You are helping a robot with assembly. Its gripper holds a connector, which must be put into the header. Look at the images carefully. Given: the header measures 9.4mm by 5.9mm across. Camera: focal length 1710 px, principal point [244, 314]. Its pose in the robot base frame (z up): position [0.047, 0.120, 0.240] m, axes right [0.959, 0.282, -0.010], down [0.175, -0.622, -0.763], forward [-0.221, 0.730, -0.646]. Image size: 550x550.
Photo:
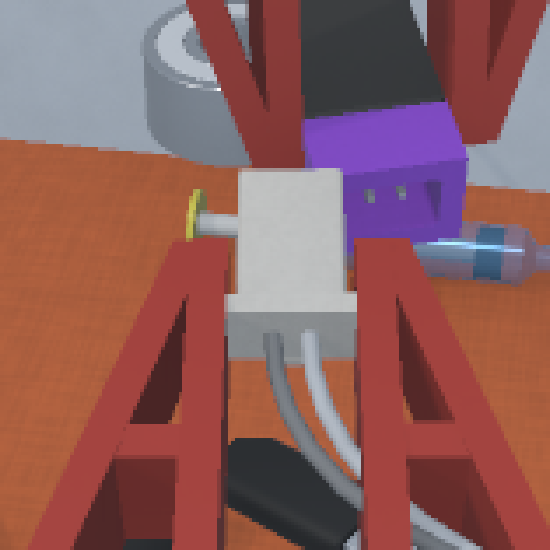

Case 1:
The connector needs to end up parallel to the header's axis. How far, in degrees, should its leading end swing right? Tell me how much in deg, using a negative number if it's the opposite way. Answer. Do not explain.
-11
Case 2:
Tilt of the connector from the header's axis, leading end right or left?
right
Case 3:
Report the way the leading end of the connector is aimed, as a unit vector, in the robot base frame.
[-0.26, 0.95, 0.15]
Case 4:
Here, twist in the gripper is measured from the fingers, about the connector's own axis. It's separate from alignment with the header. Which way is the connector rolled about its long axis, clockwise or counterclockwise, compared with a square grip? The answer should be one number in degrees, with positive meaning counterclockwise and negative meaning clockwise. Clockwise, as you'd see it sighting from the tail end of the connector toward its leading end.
0
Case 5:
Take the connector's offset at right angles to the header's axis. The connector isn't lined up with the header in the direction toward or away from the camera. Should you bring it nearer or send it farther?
Farther
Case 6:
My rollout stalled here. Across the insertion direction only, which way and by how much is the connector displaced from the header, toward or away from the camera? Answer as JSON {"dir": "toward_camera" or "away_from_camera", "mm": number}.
{"dir": "toward_camera", "mm": 7}
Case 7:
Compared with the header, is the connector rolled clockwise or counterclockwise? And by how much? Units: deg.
0°
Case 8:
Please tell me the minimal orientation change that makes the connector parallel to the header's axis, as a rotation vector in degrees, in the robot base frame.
[0, -2, 11]
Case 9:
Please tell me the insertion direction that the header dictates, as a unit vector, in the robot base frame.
[-0.44, 0.89, 0.15]
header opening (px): [390, 209]
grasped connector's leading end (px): [290, 189]
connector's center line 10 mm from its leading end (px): [291, 273]
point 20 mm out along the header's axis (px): [445, 377]
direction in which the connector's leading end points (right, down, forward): [0.02, -0.76, 0.66]
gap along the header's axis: 1 mm
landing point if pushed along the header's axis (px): [288, 181]
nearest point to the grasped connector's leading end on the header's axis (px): [393, 216]
